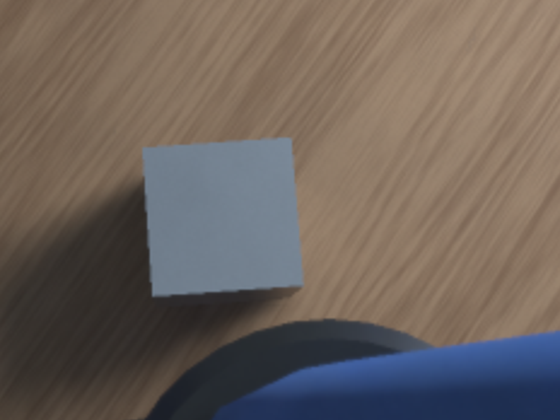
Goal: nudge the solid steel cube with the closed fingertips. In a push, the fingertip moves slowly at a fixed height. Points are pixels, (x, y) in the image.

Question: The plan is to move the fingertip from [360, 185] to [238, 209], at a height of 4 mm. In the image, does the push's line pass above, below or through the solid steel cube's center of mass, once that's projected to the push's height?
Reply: Above it

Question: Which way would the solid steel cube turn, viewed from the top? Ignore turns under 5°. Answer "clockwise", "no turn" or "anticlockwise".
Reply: anticlockwise
